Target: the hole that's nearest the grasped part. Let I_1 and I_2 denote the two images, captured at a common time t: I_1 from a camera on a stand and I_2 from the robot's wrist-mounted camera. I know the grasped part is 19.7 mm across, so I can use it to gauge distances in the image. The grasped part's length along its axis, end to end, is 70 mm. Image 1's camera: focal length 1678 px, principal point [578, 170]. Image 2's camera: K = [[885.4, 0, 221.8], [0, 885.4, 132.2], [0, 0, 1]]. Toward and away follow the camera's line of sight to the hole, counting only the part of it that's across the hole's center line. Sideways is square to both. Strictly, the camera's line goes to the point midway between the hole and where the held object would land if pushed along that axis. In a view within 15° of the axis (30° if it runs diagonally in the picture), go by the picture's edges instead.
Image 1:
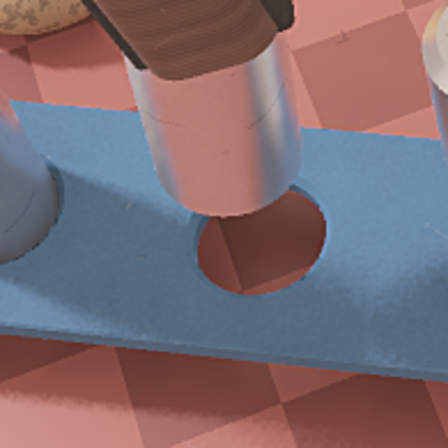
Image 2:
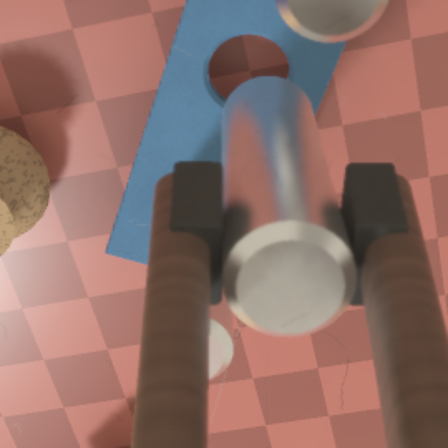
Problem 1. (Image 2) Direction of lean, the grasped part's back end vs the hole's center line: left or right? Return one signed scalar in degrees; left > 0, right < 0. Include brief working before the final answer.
Tip at [267, 116]
50 mm back along its center line: [281, 224]
If it were straight, that would be at [275, 252]
The difference has a component of 7.2 px right
At about 6.04 px/mm, that's 7.2 / 6.04 = 1.2 mm
Its back end leans asin(1.2 / 50) = 1° that way, so its tip points left
So: -1

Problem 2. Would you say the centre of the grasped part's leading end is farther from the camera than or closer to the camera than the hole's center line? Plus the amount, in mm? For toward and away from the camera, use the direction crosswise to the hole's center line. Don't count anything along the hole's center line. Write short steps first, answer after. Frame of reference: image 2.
Image 2: tip at [267, 116], hole at [248, 74]
Image 1: tip at [230, 162], hole at [258, 232]
Let g be the gap along the axis, d the offset away from image 2's camera, and s the offset to the right in image 2
s ≈ 3.8 mm
In image 2 it looks 9.2 mm out along the axis: 0.41 g + 0.91 d - 0.02 s = 9.2
In image 1 it looks 10.2 mm out along the axis: 0.55 g + 0.17 d - 0.82 s = 10.2
Solving: g = 24.5 mm, d = -0.8 mm
So: Closer, 0.8 mm

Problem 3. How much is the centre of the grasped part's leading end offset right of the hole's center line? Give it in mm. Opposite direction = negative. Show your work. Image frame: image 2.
Tip at [267, 116], hole at [248, 74]
Gap along the axis ≈ 24.5 mm
Pushed straight in, it lands at [264, 69]
Its miss has a component of 15.8 px right
Scale that way ≈ 4.14 px/mm
Offset = 15.8 / 4.14 = 3.8 mm
So: 3.8

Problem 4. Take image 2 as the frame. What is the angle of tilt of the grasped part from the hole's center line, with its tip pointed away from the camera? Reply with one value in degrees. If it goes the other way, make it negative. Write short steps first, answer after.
If it were straight, the grasped part would be seen about 27° from end-on
It's seen about 21° from end-on
Its back end leans 27 - 21 = 6° closer to the camera, so its tip points farther from the camera
So: 6
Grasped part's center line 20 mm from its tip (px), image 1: [212, 75]
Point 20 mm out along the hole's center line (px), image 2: [249, 111]
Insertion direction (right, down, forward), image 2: [0.02, -0.47, 0.88]
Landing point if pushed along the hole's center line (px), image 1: [268, 252]
